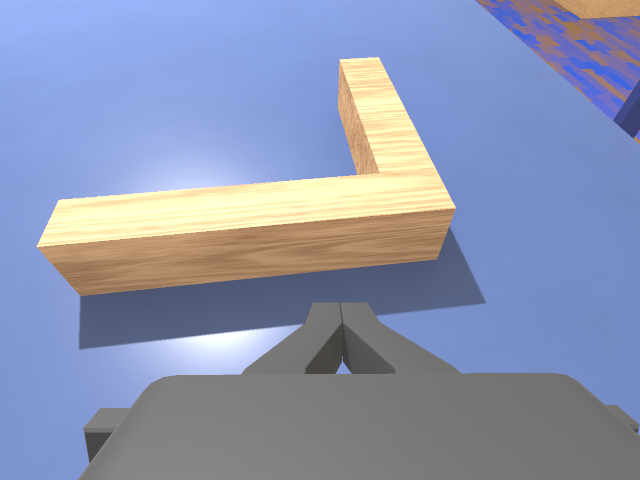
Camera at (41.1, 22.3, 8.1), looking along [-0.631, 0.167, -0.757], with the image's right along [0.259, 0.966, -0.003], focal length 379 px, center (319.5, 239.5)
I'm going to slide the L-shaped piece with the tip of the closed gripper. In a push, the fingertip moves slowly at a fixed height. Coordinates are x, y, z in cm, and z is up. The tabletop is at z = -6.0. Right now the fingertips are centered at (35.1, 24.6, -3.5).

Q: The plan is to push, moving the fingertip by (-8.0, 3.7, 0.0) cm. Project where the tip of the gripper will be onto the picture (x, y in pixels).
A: (364, 163)

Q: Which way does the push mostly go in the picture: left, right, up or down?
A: up

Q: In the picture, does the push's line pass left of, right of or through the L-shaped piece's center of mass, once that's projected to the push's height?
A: Right of it

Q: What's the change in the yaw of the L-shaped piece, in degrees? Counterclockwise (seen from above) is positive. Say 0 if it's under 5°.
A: 14

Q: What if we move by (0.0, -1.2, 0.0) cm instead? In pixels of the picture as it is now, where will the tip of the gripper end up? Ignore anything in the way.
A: (306, 328)

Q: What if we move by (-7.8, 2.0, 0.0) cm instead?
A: (332, 171)

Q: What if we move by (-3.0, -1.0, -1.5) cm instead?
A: (294, 281)

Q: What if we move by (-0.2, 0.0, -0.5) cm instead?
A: (338, 324)
